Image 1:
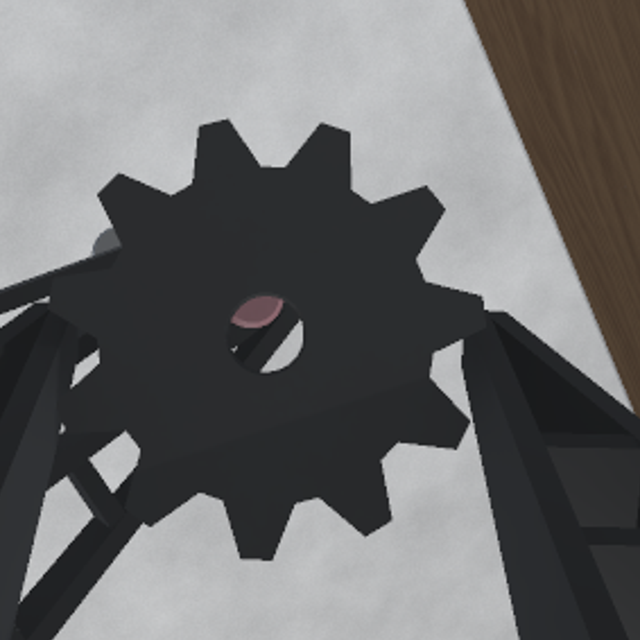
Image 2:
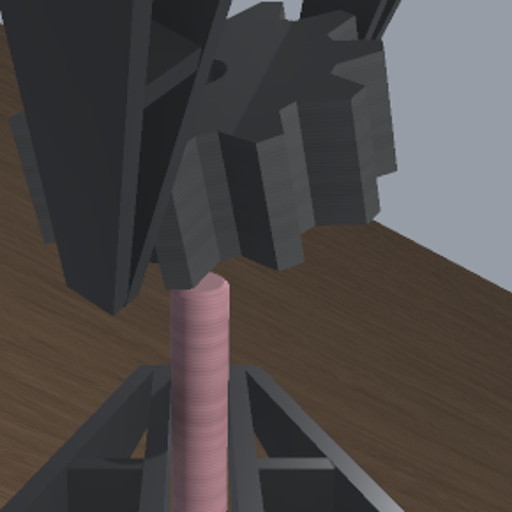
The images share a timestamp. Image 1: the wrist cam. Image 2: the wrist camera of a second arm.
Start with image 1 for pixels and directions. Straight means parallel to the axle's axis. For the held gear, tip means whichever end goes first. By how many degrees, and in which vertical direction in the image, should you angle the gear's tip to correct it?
4.9° up
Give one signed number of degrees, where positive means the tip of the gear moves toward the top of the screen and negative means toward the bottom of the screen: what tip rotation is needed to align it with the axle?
4.9
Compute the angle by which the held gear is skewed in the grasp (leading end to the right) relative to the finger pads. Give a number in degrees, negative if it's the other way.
0.2
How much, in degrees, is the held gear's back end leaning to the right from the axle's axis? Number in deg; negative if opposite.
-11.7
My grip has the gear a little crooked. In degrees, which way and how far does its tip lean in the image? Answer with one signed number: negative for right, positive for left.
-11.7°
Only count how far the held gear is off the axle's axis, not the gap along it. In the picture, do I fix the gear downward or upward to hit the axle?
Fix it upward in the picture.
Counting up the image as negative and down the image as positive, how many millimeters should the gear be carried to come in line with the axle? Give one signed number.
-2 mm
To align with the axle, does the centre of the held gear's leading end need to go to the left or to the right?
right
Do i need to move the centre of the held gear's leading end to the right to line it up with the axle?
yes
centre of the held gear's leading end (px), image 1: (266, 333)
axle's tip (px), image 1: (253, 296)
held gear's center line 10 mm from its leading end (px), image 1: (265, 333)
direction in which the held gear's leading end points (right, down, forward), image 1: [0.00, 0.13, 0.99]
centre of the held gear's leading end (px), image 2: (216, 189)
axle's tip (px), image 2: (199, 281)
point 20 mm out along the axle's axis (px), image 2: (200, 81)
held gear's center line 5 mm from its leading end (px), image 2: (206, 141)
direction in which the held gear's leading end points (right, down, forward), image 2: [0.18, 0.83, 0.52]
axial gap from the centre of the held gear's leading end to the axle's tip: 10 mm
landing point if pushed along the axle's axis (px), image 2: (215, 290)
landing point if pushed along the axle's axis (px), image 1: (242, 324)
